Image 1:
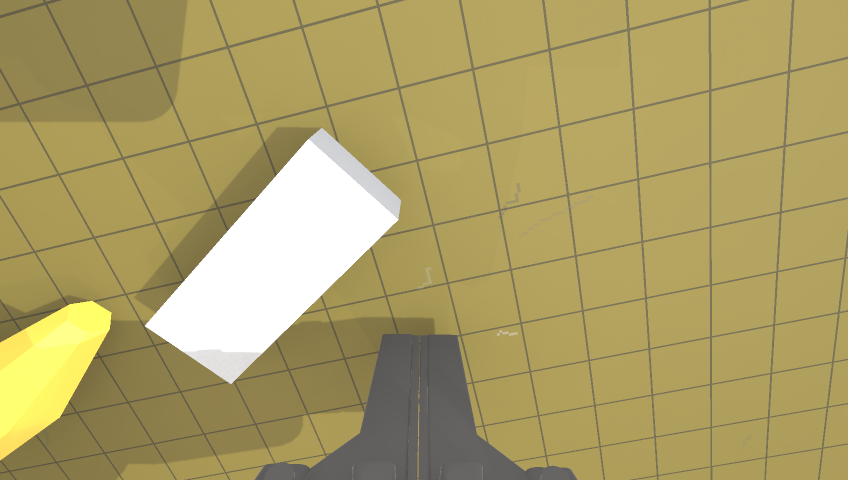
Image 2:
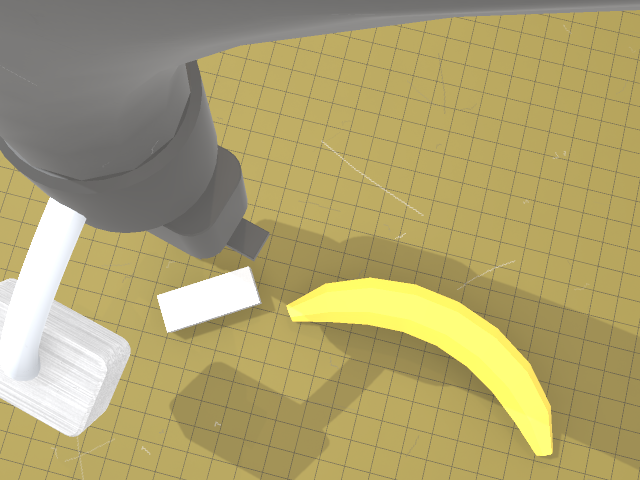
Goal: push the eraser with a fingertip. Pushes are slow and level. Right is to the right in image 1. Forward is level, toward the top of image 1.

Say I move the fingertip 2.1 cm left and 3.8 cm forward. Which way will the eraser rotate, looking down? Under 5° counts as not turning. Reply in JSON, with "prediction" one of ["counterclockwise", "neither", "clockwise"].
{"prediction": "counterclockwise"}
